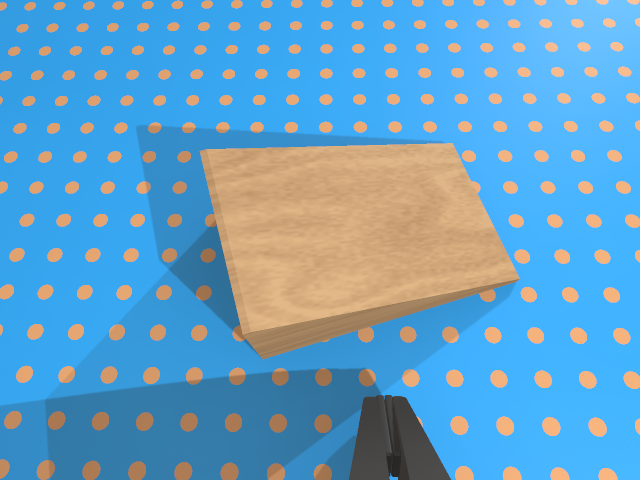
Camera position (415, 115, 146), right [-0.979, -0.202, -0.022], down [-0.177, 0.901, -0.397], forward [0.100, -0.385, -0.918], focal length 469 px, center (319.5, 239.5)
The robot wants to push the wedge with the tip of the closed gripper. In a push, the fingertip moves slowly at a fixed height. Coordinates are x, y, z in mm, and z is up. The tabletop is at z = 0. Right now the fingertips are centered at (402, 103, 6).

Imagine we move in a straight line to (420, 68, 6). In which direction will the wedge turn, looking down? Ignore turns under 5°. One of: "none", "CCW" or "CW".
none

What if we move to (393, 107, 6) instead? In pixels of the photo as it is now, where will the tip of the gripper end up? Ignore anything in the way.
(415, 429)
